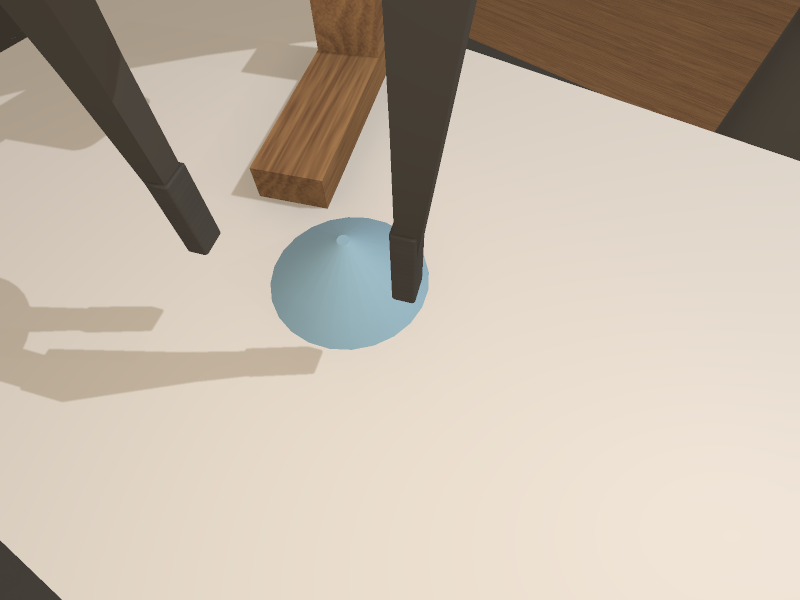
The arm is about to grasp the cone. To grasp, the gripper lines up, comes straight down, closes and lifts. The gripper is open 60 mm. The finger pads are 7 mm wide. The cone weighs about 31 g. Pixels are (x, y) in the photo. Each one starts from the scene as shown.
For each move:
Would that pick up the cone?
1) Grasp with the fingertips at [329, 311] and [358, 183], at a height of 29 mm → No
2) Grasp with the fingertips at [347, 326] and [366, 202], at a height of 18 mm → No
